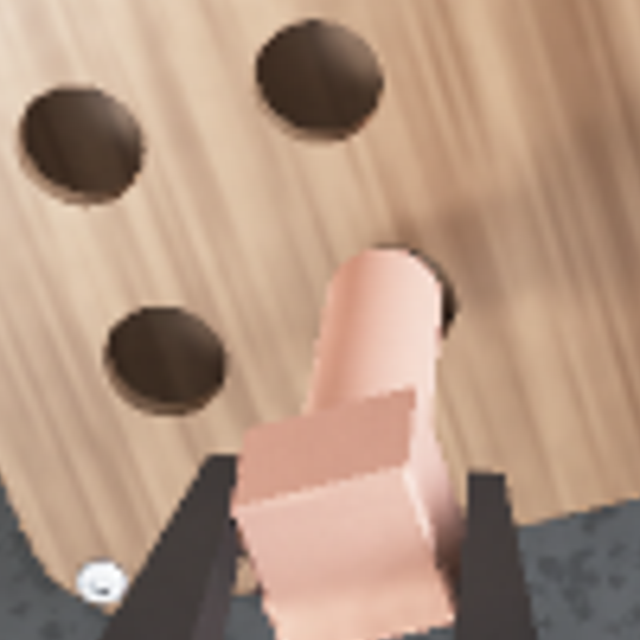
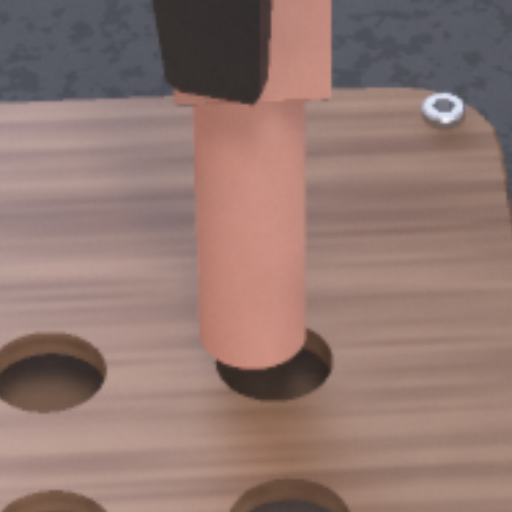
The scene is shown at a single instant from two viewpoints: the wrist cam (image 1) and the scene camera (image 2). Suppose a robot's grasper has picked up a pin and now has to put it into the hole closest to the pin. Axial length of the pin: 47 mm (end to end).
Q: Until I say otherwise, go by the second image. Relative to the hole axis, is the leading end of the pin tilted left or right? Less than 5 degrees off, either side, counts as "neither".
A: neither
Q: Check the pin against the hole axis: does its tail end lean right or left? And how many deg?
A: 0 degrees
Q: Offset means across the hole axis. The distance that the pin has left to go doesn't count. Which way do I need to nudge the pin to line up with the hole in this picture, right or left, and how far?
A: Right, 2.0 mm
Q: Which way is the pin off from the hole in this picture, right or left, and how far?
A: Left, 2.0 mm
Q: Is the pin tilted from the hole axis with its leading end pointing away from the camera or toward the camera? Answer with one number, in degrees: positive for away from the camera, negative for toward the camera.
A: 0
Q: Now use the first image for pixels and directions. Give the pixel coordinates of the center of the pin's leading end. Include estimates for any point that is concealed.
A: [385, 295]
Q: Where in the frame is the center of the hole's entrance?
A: [393, 303]
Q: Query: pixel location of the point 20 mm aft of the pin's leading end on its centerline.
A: [370, 398]
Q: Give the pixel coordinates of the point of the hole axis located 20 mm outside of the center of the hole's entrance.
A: [377, 405]
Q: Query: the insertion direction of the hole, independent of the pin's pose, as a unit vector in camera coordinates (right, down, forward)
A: [0.00, -0.45, 0.89]
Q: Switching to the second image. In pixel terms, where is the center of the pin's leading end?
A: [253, 343]
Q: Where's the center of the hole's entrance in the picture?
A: [274, 360]
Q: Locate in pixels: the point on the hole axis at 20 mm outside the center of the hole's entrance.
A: [271, 199]
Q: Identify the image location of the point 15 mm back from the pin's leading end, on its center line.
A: [251, 221]
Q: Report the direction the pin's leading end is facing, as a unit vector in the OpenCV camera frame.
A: [-0.04, 0.67, 0.74]
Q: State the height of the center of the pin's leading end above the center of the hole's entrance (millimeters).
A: 2.3 mm
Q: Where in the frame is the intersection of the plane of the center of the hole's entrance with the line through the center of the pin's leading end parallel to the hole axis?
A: [253, 361]
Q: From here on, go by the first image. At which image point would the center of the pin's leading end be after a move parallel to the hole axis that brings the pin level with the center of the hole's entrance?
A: [387, 284]
